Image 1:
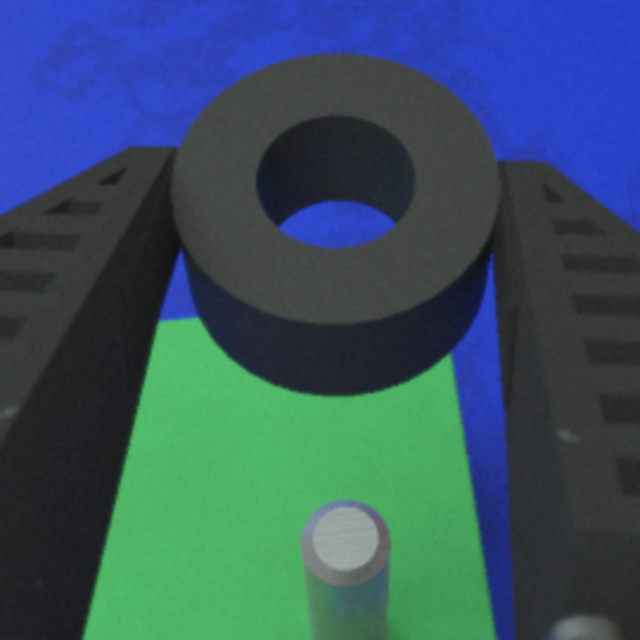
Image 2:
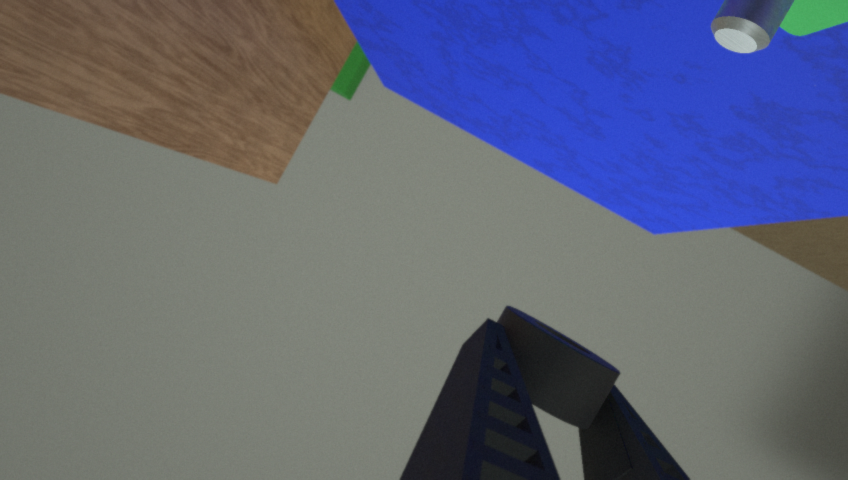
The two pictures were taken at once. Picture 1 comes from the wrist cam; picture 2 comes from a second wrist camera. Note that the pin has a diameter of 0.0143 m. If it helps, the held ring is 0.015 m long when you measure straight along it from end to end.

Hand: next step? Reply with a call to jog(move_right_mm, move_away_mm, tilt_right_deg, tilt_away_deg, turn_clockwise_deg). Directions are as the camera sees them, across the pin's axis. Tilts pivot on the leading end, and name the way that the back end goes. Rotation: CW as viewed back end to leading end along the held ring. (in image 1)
jog(-0.4, 0.3, 0, 0, 0)
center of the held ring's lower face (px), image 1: (338, 261)
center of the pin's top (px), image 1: (345, 538)
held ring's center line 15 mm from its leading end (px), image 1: (336, 182)
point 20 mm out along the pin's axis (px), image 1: (343, 490)
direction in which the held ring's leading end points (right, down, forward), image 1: [-0.01, 0.56, 0.83]
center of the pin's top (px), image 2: (735, 41)
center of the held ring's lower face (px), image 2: (562, 337)
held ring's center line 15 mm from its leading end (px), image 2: (532, 388)
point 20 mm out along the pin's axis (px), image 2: (694, 112)
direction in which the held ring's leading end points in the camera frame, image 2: [0.49, -0.87, -0.03]
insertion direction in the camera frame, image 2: [0.49, -0.87, -0.03]
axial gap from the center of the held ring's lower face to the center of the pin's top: 84.7 mm
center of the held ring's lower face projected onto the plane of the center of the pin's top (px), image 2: (735, 40)
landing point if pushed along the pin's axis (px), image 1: (347, 539)
